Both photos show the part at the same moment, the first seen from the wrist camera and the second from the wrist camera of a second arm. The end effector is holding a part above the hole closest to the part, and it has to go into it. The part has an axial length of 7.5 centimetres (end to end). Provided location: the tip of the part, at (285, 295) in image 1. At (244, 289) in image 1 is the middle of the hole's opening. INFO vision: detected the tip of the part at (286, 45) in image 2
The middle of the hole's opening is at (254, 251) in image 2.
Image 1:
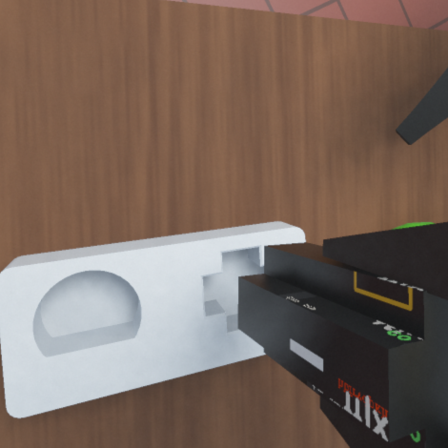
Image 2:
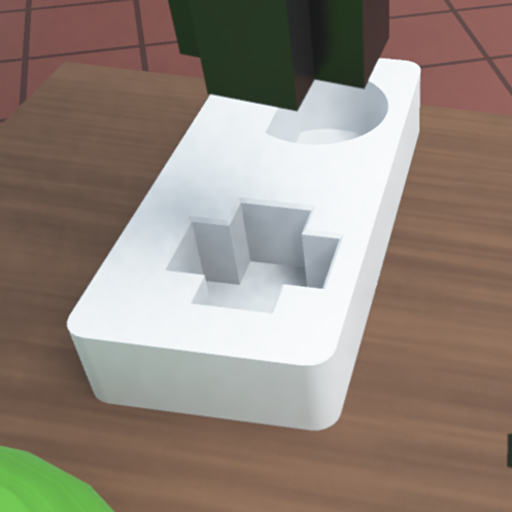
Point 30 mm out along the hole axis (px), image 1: (264, 309)
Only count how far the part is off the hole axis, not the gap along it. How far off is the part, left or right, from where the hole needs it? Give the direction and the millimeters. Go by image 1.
1.3 mm left
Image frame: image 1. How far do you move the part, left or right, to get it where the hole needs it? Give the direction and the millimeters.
1.3 mm right
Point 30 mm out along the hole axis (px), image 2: (237, 149)
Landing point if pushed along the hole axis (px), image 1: (241, 262)
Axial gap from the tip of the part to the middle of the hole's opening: 56.4 mm
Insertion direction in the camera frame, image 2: [-0.03, 0.71, 0.70]
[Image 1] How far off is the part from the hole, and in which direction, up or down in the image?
13.6 mm up
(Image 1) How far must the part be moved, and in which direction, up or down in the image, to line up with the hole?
13.6 mm down
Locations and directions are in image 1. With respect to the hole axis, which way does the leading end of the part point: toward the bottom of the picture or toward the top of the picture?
Down
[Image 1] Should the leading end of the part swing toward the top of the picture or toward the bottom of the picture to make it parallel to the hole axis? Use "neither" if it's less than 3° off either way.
neither
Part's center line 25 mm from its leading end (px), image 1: (324, 313)
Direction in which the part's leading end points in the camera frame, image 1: [-0.49, 0.04, 0.87]
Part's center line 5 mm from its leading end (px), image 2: (284, 23)
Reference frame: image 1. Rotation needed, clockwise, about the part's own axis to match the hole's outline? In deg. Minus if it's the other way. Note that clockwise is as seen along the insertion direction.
-5
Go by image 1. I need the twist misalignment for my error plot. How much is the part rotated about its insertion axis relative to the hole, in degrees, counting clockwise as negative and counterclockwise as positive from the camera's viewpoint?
-5°
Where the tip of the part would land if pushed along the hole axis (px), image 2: (308, 256)
